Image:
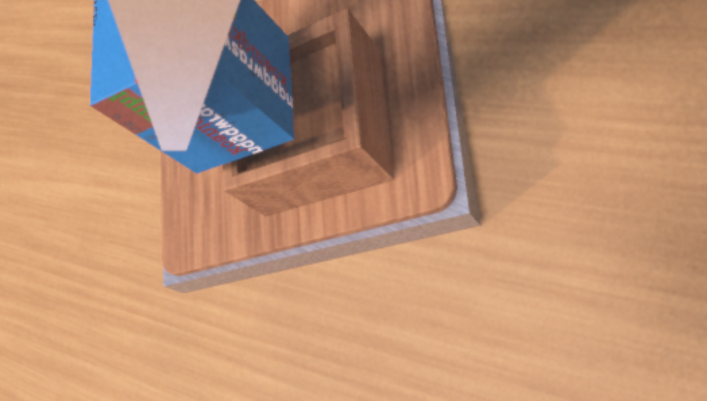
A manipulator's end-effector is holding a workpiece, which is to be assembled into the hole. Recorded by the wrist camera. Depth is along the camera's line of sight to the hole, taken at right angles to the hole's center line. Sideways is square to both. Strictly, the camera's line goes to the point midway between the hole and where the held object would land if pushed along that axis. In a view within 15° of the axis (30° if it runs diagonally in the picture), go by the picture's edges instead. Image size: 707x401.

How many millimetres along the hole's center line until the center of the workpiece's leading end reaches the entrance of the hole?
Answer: 4.2 mm
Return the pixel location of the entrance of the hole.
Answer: (282, 101)
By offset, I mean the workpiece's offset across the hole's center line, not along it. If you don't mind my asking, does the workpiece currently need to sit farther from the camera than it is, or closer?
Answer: closer
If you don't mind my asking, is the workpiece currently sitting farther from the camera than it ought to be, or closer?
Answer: farther
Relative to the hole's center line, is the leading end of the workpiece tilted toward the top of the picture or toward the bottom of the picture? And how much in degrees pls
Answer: 0°
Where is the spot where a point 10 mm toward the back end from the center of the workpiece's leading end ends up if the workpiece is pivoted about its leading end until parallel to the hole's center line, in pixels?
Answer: (218, 88)
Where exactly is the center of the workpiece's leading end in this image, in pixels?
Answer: (242, 107)
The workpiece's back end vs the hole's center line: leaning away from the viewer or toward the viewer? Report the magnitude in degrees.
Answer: Away, 2°
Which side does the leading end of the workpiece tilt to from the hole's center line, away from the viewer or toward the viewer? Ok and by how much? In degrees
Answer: Toward, 2°
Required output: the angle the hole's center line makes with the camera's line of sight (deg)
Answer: 40°
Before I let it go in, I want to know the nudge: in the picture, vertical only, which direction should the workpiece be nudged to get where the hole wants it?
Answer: Up
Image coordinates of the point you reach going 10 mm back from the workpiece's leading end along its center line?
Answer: (217, 87)
